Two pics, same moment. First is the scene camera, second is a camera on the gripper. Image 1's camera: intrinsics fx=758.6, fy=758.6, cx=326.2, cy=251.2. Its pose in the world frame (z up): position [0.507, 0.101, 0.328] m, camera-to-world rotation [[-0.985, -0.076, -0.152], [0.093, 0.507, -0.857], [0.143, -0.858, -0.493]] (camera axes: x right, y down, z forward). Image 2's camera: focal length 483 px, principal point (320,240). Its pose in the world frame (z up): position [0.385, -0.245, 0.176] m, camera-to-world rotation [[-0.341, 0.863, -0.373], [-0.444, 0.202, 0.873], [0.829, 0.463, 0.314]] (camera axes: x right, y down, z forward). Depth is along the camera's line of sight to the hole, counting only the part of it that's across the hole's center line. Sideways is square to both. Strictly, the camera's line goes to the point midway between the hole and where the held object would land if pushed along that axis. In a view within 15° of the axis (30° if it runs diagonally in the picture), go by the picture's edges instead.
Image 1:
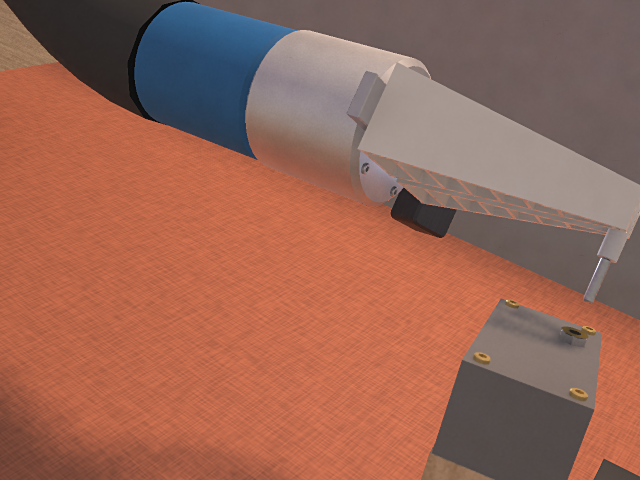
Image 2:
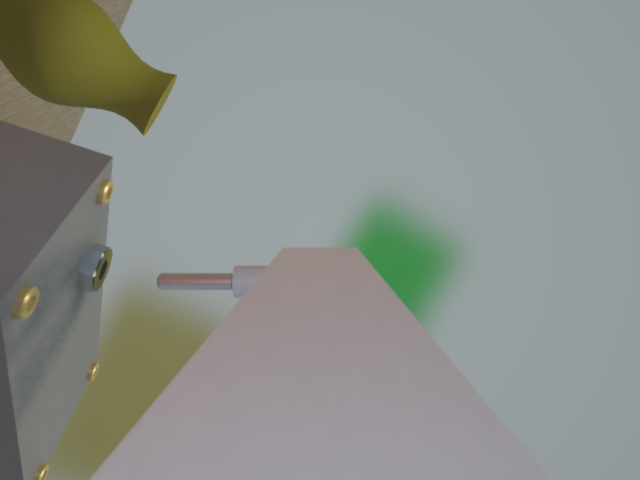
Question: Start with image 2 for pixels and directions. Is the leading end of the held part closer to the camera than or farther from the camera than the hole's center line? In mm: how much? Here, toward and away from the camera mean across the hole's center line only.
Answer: closer, 0.3 mm
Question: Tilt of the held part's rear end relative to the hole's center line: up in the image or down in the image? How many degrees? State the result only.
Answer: up, 16°
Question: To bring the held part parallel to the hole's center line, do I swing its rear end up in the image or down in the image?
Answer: down
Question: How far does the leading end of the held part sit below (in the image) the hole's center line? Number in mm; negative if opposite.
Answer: -0.9
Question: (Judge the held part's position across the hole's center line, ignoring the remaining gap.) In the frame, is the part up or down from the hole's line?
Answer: It's up from the line in the frame.
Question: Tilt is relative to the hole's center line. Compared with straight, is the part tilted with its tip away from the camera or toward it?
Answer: It's tilted with its tip away from the camera.
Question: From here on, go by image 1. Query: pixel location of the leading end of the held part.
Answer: (587,302)
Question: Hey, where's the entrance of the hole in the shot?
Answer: (574,332)
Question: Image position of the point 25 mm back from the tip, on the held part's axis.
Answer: (614,242)
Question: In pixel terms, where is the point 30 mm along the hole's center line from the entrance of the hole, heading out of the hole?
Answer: (601,259)
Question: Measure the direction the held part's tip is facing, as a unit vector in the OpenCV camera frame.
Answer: [-0.41, 0.91, -0.02]
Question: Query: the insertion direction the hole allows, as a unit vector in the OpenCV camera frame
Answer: [-0.24, 0.93, 0.28]
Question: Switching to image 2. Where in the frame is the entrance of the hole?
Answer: (103,269)
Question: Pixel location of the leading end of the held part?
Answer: (158,281)
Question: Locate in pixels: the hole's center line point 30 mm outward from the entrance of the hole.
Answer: (228,305)
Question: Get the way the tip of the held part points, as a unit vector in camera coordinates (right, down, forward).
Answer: [-1.00, 0.00, 0.00]
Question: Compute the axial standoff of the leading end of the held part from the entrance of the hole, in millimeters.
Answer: 12.7 mm
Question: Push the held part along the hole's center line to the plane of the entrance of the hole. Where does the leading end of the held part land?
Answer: (104,266)
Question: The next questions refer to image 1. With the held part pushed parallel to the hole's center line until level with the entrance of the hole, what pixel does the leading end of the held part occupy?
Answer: (576,332)
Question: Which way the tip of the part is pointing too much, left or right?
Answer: It points too much to the left.
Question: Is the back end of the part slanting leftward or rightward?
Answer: It slants rightward.
